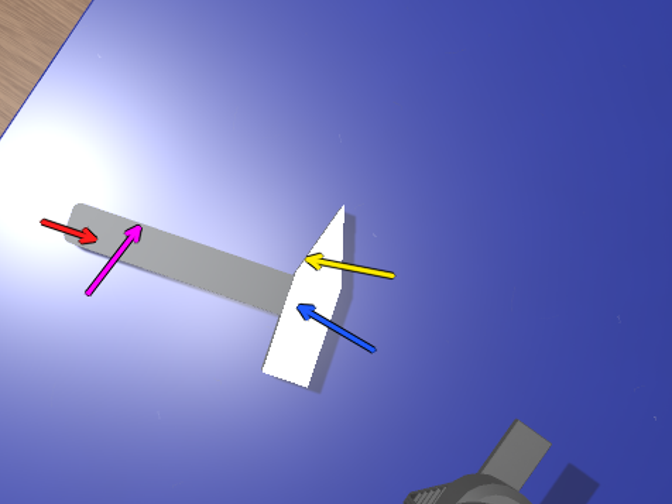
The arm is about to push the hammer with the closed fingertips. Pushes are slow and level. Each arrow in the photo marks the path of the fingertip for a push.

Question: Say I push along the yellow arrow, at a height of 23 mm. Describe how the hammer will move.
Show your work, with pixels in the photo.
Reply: The push goes from (392, 275) to (308, 259).
In the photo, it goes mostly left.
The center of mass is at (296, 304).
The push's line passes above the center of mass.
Pushing left, above the center of mass, turns it counterclockwise.
Answer: It slides, and turns counterclockwise by about 25° (seen from above).
